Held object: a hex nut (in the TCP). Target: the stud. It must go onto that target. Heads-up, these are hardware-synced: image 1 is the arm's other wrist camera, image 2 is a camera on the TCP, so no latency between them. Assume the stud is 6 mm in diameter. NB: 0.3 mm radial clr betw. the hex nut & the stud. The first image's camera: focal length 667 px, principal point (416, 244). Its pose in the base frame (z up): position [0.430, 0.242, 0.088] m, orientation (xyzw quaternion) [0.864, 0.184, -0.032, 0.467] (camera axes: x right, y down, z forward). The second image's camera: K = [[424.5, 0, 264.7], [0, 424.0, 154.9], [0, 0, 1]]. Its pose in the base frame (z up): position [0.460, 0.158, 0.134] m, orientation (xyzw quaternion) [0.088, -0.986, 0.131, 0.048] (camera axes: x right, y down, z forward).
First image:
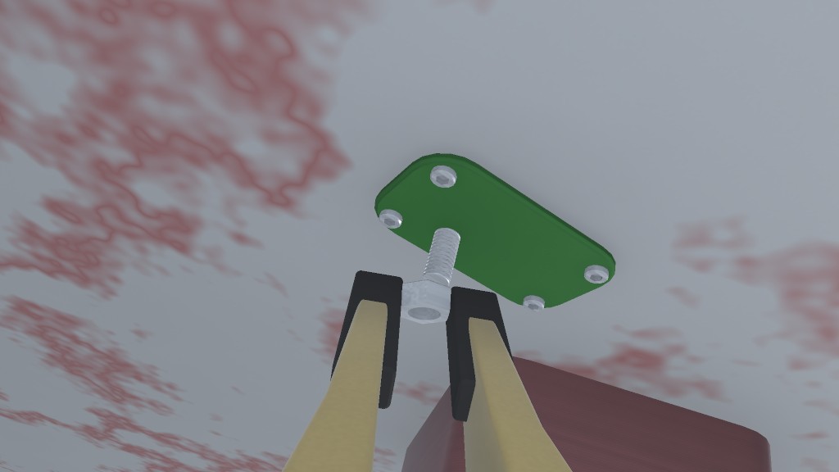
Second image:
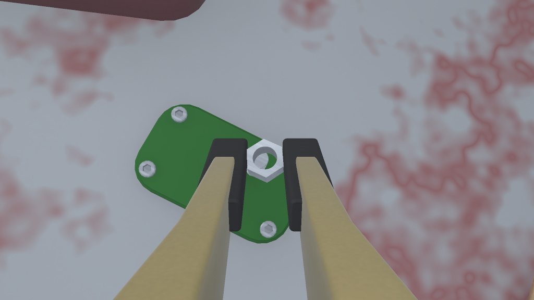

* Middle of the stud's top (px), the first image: (435, 281)
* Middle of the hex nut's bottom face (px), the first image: (425, 290)
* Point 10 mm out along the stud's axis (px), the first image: (425, 322)
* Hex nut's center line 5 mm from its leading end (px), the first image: (424, 313)
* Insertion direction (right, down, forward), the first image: [0.23, -0.79, 0.56]
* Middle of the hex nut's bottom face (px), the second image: (265, 164)
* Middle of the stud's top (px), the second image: (258, 158)
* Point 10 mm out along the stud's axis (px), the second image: (262, 149)
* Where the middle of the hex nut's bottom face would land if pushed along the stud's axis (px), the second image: (264, 167)
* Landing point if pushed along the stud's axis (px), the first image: (430, 272)

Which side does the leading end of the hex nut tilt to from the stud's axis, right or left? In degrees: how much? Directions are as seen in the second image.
Right, 10°

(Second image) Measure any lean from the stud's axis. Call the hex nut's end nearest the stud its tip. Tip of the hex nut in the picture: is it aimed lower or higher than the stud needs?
lower

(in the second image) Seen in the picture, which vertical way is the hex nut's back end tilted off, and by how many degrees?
Up, 6°

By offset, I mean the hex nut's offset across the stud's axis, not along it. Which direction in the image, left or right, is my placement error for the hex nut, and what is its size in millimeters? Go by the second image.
Right, 2 mm

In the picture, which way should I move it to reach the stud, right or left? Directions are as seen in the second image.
left

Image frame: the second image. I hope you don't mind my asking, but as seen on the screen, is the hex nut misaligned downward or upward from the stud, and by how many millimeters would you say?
Downward, 3 mm

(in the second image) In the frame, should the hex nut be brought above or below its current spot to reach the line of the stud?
Above
